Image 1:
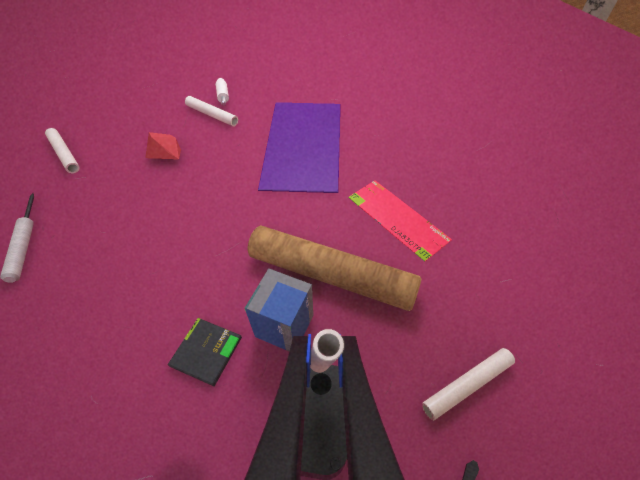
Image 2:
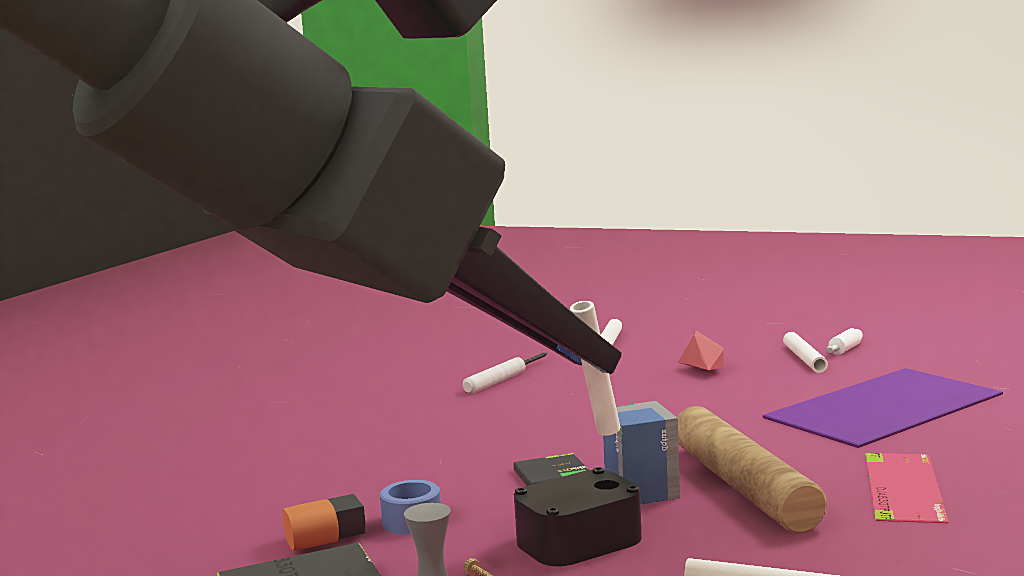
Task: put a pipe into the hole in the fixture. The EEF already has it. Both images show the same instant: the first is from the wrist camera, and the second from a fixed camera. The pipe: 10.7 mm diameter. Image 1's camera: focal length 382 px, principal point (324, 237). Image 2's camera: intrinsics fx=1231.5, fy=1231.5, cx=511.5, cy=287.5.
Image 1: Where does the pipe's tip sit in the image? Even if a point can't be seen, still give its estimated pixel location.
(319, 361)

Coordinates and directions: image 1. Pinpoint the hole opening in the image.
(321, 383)

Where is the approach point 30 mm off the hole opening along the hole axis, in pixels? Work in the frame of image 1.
(320, 364)

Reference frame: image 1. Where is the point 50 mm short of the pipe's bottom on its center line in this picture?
(326, 349)

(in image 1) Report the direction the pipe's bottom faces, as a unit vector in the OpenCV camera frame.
[-0.06, 0.39, 0.92]

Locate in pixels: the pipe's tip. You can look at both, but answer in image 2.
(608, 429)

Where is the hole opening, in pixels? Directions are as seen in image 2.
(606, 484)

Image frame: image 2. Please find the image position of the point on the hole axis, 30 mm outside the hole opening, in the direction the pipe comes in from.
(603, 422)

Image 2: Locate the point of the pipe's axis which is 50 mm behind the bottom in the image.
(587, 333)

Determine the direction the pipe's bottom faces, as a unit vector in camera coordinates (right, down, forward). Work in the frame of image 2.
[0.22, 0.89, 0.41]

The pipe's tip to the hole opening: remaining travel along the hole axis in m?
0.026 m

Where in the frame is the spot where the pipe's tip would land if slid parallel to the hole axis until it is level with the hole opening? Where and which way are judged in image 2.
(611, 482)

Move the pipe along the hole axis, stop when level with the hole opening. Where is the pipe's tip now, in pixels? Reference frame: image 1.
(319, 377)

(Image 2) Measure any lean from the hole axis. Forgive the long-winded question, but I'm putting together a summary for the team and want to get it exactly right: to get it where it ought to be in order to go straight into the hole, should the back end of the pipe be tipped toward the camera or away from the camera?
Away

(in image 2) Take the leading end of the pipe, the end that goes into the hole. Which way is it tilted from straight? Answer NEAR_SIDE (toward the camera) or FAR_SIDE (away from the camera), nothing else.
FAR_SIDE

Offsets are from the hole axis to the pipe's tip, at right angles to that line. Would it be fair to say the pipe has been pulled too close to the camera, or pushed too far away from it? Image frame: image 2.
pushed

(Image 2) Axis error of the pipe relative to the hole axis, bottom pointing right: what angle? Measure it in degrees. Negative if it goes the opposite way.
9

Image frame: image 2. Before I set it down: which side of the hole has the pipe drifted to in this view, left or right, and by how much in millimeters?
Right, 2 millimeters

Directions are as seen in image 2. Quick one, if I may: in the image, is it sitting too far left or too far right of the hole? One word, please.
right

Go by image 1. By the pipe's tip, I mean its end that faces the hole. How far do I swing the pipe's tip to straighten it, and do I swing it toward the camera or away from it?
15°, toward the camera

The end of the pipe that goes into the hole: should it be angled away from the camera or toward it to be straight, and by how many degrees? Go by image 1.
Toward the camera, 15°
